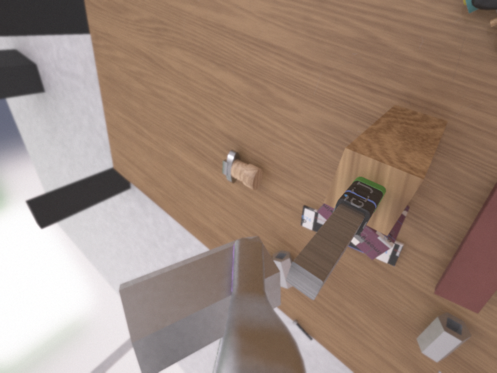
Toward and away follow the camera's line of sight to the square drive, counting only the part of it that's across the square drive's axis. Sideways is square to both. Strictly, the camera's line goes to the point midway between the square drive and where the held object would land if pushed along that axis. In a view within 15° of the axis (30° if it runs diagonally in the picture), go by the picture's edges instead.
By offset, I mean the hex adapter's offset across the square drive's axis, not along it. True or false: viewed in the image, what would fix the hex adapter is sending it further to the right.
True

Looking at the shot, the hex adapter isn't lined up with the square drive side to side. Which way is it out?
Left

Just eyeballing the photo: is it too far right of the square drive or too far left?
It's too far left.

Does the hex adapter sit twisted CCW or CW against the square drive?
It sits twisted 11° CW.

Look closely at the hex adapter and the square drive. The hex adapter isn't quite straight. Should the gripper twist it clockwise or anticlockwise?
anticlockwise

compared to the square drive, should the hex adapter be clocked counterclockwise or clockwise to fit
counterclockwise

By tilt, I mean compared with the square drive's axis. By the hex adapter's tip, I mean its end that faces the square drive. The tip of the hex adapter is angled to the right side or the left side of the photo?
It is angled to the right side.

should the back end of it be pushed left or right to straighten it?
right
